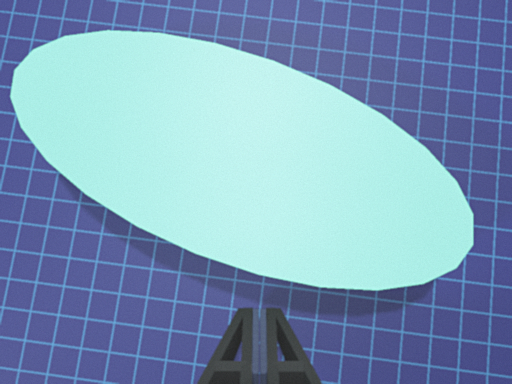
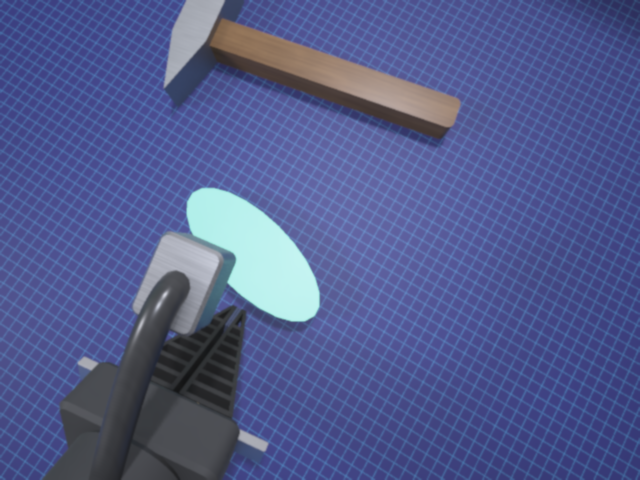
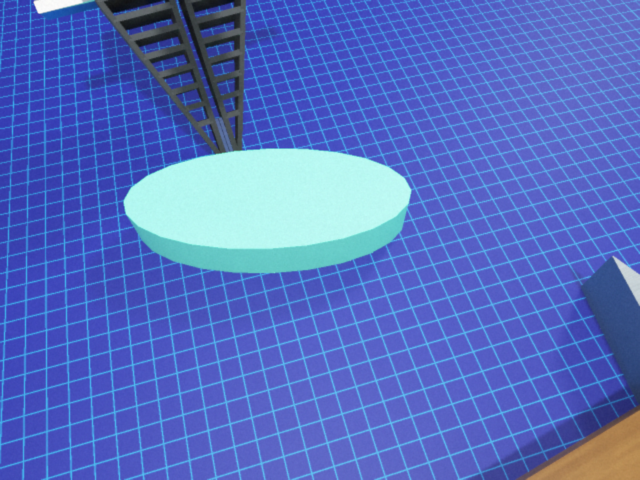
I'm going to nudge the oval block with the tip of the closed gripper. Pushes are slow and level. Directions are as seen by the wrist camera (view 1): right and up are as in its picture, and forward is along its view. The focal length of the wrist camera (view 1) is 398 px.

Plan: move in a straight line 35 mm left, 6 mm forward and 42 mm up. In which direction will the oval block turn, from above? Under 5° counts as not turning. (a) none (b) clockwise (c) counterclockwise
b
